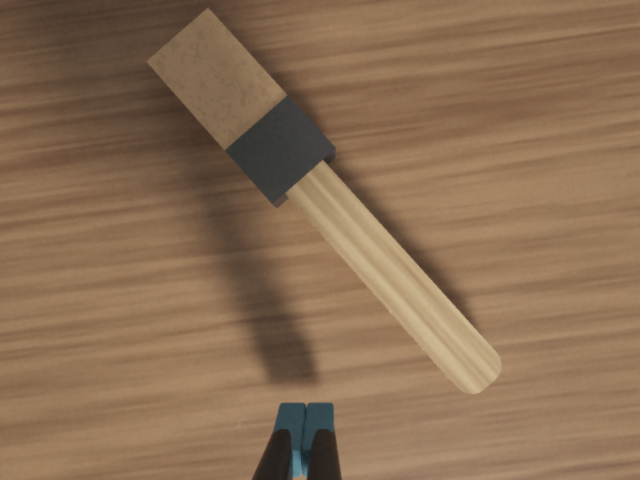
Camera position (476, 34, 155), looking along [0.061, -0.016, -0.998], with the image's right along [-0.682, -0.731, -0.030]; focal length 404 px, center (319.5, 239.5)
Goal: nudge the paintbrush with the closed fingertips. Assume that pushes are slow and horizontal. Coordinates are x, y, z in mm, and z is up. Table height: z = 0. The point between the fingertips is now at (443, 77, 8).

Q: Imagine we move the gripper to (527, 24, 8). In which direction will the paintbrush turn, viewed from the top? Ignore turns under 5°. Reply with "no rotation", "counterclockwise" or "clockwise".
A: clockwise

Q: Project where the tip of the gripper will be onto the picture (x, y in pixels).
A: (257, 142)

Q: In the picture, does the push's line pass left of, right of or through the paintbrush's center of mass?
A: Left of it

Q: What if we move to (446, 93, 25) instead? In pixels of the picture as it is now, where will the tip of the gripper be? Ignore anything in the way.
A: (260, 460)
